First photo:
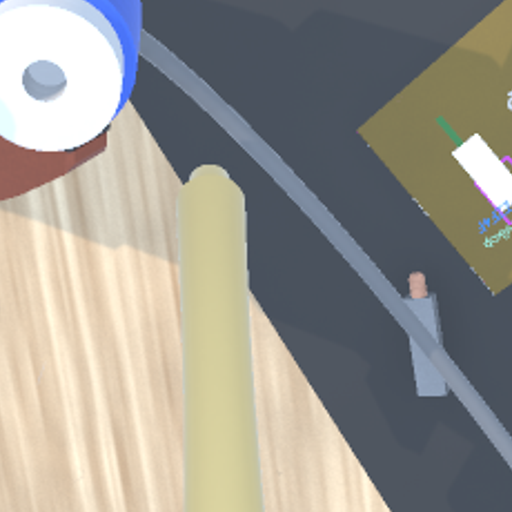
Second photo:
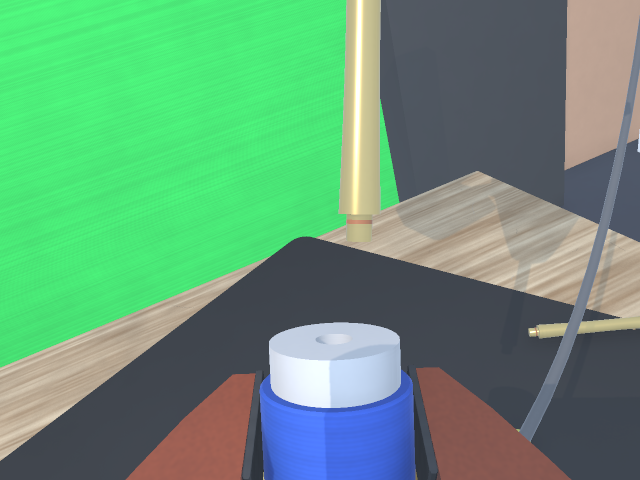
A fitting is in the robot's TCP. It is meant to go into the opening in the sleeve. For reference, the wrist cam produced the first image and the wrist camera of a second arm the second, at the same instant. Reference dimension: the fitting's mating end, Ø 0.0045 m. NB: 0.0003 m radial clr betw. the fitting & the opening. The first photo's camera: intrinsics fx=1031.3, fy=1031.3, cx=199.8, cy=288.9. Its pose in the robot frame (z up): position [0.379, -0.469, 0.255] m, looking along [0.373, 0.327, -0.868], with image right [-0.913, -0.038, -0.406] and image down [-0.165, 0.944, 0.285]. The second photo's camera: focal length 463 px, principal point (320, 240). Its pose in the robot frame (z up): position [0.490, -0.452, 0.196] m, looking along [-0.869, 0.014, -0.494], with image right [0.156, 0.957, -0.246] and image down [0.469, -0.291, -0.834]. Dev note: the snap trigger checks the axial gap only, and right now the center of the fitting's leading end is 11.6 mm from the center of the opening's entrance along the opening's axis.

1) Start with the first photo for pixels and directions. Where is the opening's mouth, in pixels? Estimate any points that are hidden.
(44, 81)
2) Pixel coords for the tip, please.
(209, 181)
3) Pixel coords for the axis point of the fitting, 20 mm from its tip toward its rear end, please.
(214, 292)
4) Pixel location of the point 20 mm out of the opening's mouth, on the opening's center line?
(21, 160)
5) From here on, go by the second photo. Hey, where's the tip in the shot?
(358, 241)
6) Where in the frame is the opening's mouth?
(334, 338)
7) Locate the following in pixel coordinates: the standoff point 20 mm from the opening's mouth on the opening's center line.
(327, 189)
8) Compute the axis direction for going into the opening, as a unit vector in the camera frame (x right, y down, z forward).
[0.04, 1.00, 0.07]
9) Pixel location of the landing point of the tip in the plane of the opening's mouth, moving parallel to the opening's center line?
(361, 307)
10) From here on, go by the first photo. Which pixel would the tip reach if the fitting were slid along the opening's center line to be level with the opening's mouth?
(207, 135)
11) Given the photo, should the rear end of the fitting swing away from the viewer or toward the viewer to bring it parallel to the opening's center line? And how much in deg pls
3° toward
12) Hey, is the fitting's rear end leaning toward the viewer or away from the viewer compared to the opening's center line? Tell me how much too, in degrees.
3° away
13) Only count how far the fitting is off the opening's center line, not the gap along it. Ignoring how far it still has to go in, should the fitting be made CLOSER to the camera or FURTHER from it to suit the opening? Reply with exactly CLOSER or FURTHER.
CLOSER
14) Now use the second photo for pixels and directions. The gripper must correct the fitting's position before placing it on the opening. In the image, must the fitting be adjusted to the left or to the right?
To the left
